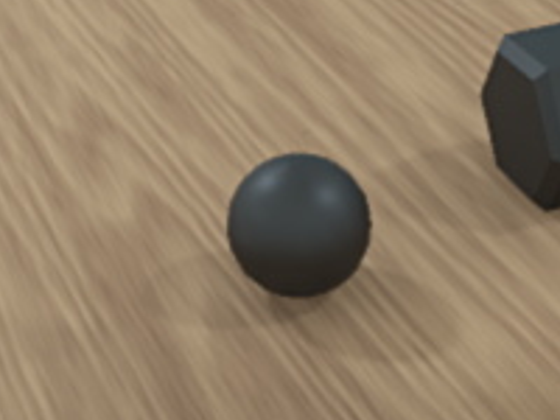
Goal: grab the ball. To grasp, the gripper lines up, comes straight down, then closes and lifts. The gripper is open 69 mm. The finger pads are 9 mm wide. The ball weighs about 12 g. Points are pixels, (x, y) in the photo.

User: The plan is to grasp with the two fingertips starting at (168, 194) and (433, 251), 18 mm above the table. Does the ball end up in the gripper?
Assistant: Yes
